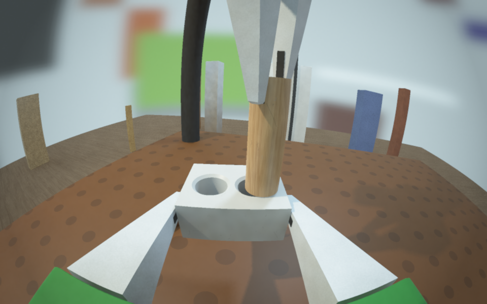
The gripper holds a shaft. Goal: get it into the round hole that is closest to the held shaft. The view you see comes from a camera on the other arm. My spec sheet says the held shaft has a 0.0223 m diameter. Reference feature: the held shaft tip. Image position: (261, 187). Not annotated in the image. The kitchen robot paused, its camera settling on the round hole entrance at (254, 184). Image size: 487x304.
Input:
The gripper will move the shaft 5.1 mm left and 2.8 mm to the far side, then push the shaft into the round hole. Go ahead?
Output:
Yes. It's already straight, so go ahead.
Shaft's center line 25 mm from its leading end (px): (265, 152)
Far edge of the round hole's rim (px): (255, 176)
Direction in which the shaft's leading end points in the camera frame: [-0.04, 0.92, 0.40]
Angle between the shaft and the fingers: 0°
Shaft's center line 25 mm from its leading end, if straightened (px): (265, 152)
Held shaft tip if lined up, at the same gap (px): (254, 184)
